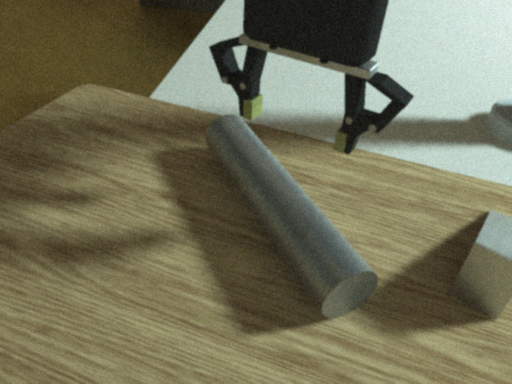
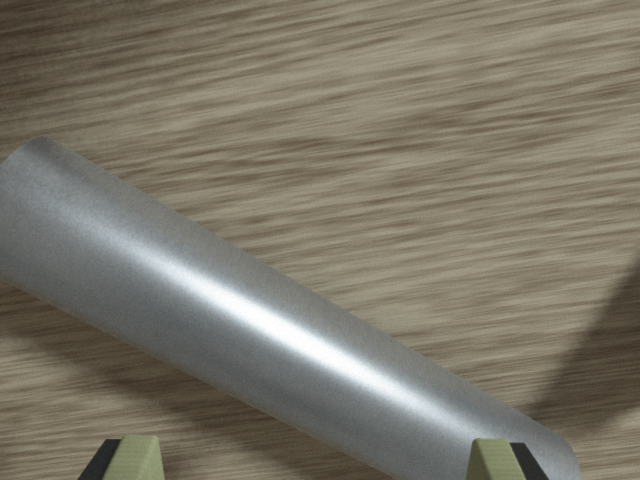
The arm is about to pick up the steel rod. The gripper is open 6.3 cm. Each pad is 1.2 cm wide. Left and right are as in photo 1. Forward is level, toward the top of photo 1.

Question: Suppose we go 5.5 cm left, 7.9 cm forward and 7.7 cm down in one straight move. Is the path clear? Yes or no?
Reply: No
